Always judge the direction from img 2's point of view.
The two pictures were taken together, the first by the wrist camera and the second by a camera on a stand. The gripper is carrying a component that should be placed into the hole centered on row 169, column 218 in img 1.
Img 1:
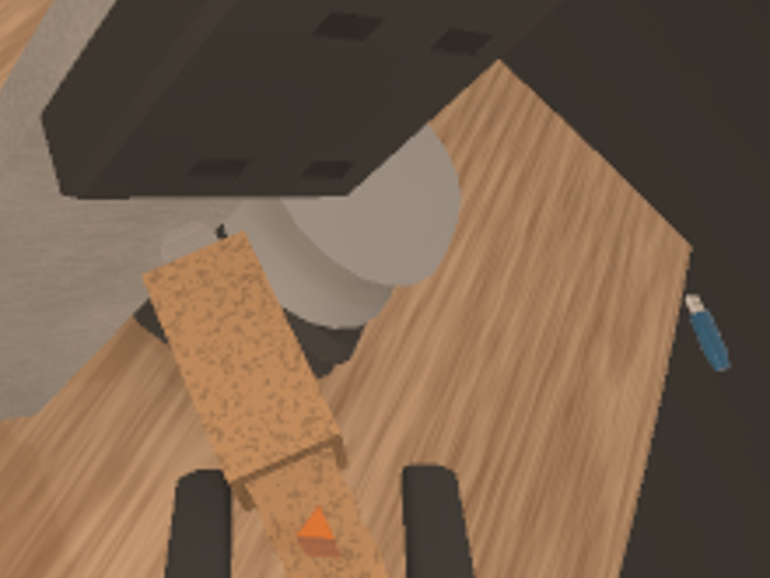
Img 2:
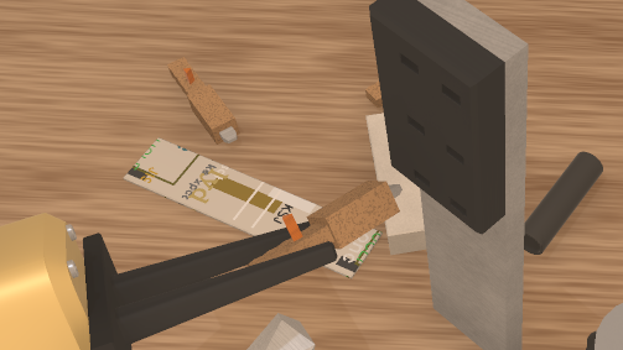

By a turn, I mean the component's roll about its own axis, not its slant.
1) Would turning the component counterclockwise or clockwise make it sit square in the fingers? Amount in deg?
clockwise, 5.4 degrees
